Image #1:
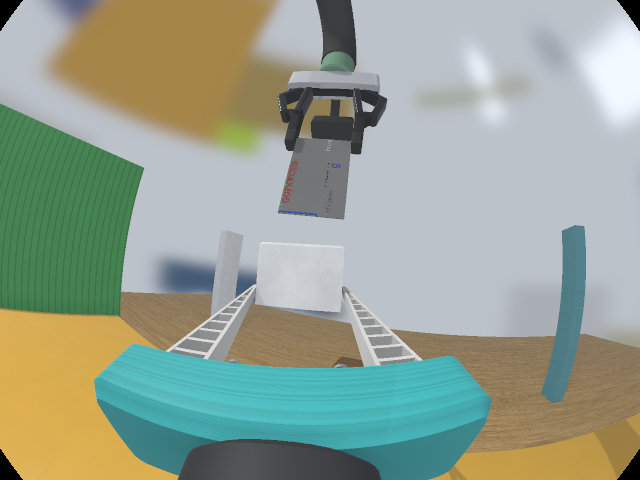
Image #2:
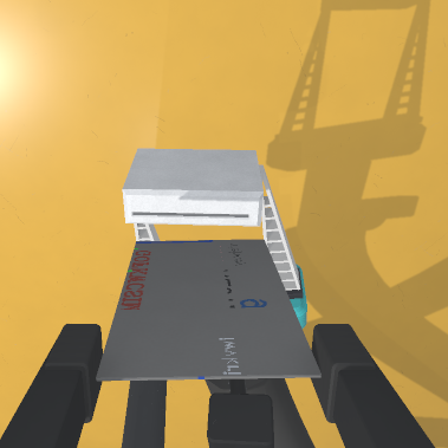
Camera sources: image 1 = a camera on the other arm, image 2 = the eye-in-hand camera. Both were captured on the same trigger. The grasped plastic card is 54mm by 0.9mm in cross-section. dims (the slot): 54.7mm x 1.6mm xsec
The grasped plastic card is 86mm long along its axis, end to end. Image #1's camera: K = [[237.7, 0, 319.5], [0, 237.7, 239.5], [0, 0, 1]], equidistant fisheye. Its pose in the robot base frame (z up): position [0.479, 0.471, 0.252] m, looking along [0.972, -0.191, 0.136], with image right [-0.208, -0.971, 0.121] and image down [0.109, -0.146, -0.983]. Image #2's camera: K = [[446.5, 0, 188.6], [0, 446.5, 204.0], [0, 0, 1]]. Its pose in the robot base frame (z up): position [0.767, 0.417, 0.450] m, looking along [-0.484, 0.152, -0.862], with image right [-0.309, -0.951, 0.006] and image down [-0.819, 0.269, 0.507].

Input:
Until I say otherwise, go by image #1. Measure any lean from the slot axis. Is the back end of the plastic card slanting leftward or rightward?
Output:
It slants rightward.
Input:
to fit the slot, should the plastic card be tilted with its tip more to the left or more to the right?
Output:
right
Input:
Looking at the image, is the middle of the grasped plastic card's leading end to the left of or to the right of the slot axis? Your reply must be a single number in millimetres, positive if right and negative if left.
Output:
5.4
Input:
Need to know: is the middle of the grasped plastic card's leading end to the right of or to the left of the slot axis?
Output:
right
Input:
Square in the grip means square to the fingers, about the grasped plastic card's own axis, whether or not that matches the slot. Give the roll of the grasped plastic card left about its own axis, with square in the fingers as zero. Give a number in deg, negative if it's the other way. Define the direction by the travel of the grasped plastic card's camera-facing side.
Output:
-1
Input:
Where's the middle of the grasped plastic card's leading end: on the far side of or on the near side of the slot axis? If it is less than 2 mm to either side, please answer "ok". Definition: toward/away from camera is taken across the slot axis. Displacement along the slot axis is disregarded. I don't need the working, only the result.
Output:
ok
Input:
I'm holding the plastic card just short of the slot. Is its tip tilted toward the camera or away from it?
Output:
Toward the camera.
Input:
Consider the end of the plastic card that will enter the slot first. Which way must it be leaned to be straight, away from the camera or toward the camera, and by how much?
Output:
Away from the camera, 12°
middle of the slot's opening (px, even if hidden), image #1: (301,244)
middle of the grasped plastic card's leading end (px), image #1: (310,216)
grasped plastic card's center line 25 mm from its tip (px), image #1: (314,189)
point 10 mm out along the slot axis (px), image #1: (302,231)
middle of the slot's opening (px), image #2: (190,215)
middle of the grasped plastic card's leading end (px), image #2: (200,241)
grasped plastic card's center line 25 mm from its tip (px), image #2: (201,266)
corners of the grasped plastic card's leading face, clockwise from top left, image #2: (139,241), (260,238), (260,240), (139,243)
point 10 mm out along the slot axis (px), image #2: (189,227)
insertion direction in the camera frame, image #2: [0.05, -0.51, 0.86]
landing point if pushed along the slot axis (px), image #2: (201,212)
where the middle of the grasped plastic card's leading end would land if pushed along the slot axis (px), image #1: (308,245)
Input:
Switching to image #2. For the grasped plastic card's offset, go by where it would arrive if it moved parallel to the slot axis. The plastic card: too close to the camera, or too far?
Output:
Too close
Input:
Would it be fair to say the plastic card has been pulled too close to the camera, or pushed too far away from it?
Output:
pulled
